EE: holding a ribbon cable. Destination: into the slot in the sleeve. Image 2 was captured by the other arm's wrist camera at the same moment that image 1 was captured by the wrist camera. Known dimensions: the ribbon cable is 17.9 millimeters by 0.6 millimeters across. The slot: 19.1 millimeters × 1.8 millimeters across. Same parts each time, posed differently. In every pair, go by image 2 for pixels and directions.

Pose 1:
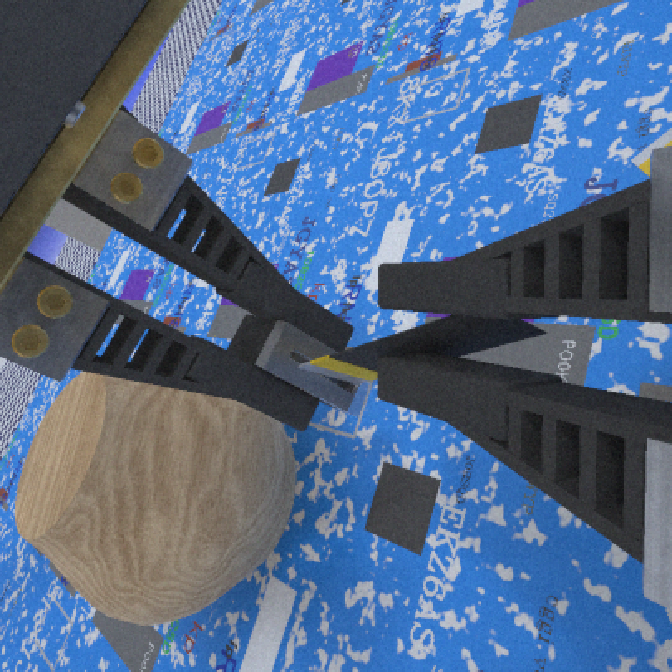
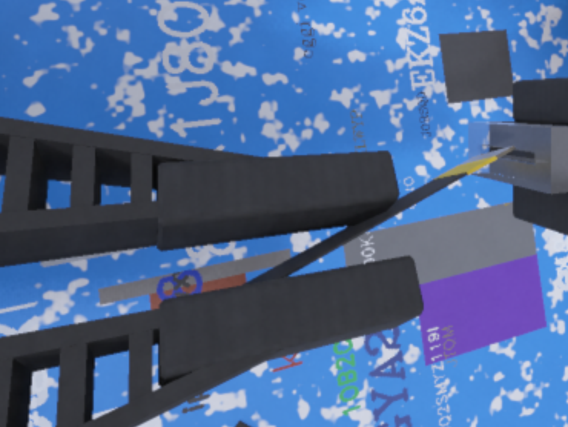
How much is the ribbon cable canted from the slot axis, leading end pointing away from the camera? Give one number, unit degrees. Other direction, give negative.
-4
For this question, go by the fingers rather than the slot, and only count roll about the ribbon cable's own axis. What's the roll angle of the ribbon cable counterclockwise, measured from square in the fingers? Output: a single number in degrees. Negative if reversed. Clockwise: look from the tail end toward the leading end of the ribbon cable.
-19

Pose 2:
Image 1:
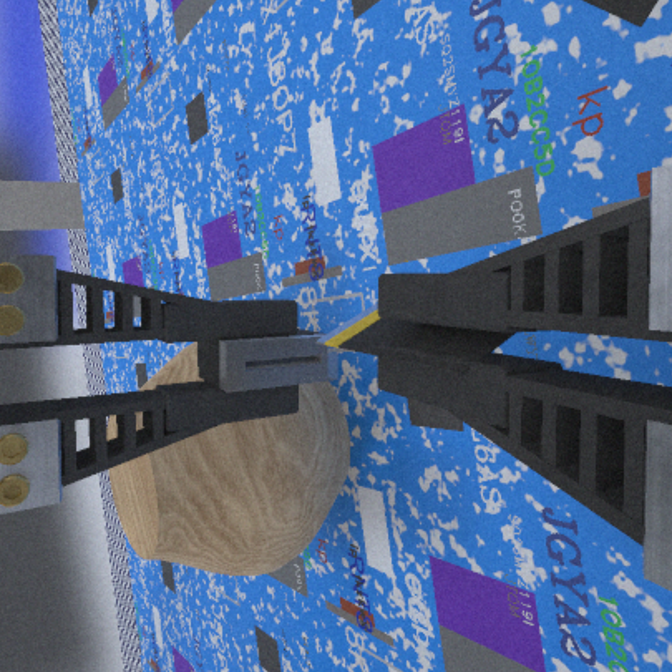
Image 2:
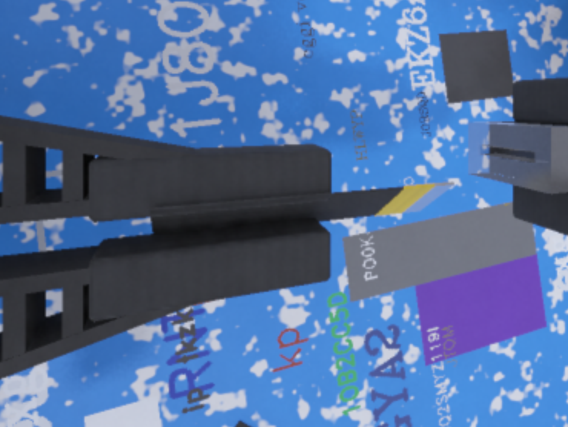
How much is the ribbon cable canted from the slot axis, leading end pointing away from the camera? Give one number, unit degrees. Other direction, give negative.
0
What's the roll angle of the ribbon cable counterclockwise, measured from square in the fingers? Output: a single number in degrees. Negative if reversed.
27

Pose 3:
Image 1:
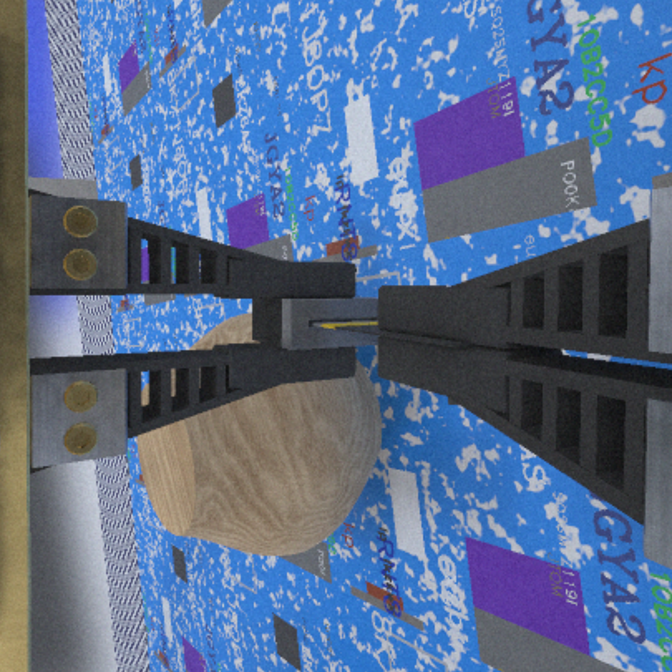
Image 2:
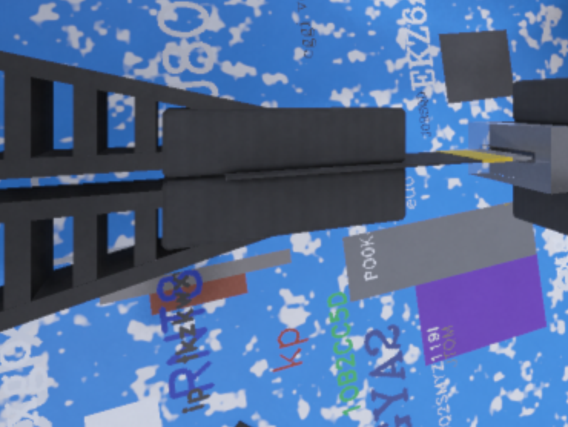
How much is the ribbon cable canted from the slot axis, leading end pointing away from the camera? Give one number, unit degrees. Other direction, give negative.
0
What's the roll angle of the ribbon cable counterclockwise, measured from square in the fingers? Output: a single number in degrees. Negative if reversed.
0

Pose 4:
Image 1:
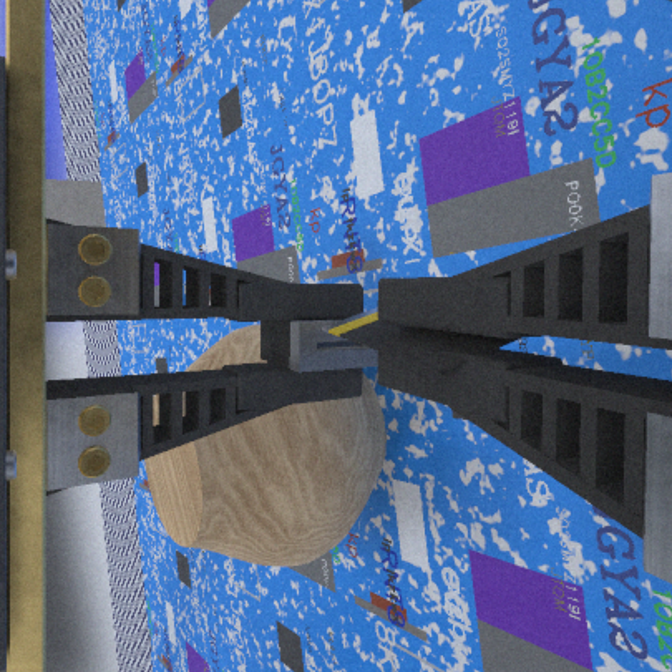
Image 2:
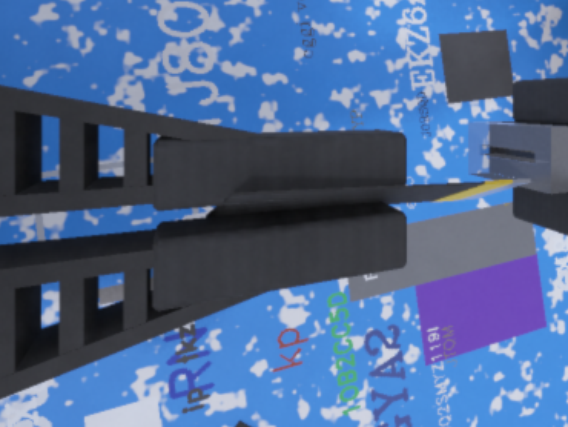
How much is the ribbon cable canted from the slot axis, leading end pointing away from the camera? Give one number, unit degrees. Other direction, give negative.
6
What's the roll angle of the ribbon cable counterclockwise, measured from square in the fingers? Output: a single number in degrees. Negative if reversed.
18

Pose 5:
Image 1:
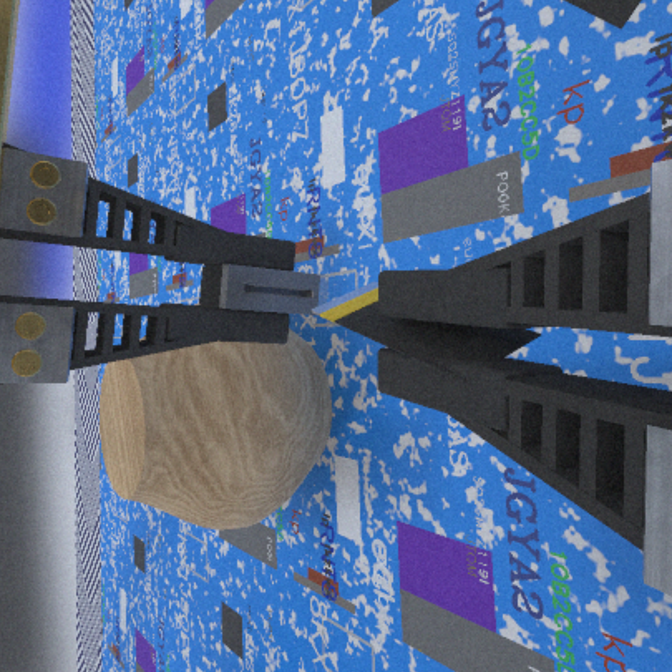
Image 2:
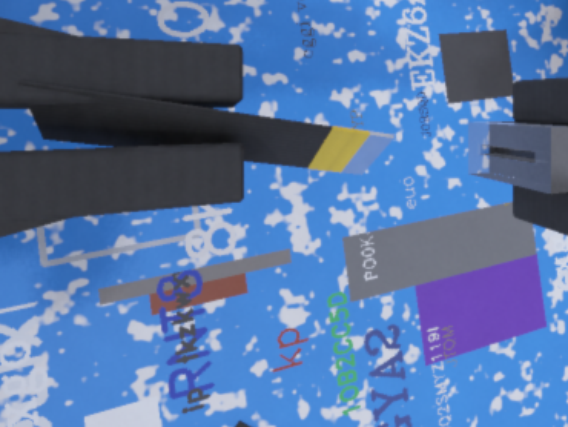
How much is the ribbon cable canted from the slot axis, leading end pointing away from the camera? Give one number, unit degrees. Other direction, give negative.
-3
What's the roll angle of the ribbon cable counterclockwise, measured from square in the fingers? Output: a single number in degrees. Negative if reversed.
21

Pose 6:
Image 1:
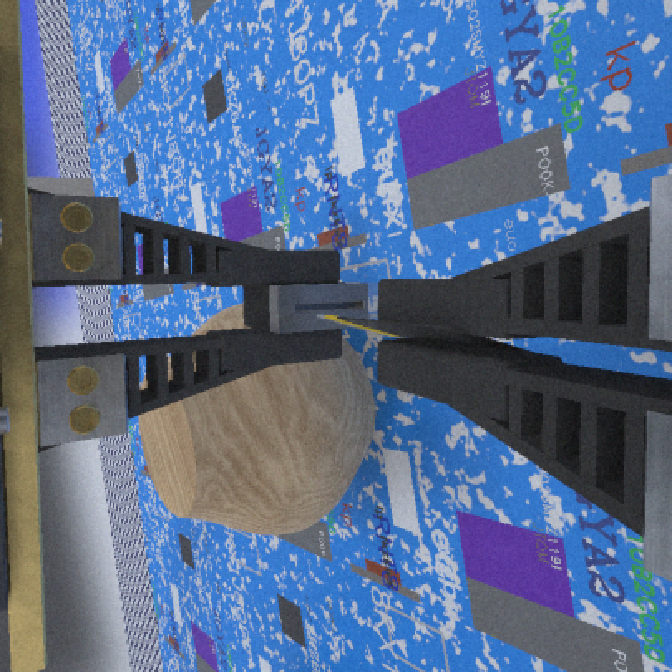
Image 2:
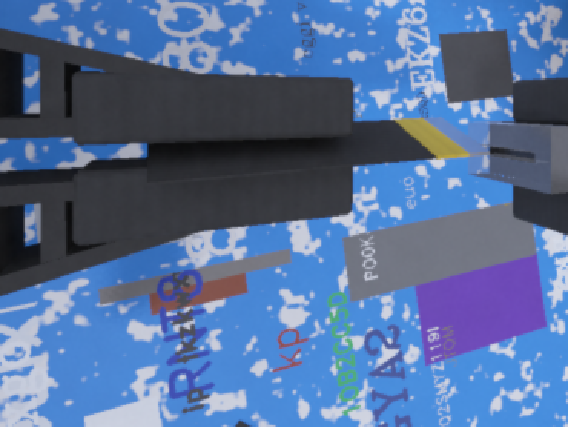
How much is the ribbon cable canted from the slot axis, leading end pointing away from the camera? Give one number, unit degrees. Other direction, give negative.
2
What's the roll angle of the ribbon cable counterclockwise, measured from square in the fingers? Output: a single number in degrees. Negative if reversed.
-16
